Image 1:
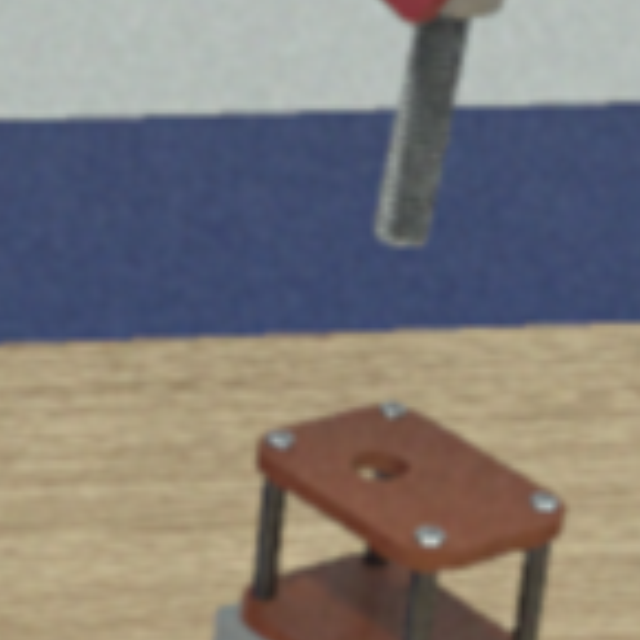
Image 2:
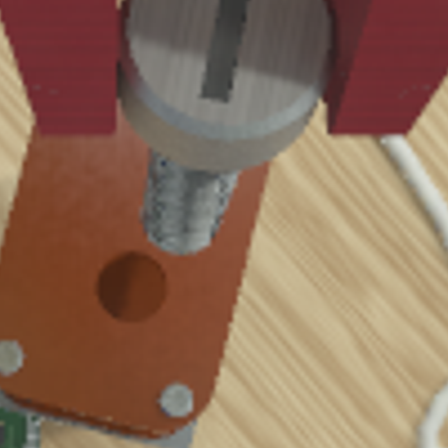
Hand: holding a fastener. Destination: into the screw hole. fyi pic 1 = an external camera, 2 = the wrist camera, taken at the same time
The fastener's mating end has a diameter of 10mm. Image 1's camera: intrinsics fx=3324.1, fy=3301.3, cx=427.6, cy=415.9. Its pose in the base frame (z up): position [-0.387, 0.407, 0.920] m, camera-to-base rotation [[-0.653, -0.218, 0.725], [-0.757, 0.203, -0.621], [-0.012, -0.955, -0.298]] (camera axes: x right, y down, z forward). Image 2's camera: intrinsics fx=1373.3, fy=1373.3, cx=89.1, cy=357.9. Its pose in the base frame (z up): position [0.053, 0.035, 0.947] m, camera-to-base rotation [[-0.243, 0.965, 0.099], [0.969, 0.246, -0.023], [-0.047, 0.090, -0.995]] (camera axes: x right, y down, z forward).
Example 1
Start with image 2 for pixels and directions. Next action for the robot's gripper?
Tilt the fastener's back end 5° down in the image, pivoting on its tip. Shift the fastener 4.6 mm left and 1.5 mm down in the image. Then slide it straight in.
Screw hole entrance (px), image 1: (379, 465)
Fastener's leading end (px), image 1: (400, 234)
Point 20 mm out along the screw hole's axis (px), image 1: (391, 368)
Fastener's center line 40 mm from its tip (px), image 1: (441, 29)
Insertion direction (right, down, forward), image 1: [-0.11, 0.90, 0.43]
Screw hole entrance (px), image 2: (131, 287)
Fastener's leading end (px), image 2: (180, 217)
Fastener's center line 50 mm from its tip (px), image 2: (221, 56)
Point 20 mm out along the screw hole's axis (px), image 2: (136, 266)
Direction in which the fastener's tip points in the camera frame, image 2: [-0.01, 0.18, 0.98]
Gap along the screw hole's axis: 48.5 mm
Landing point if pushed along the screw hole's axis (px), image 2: (160, 277)
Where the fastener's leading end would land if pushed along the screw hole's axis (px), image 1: (371, 475)
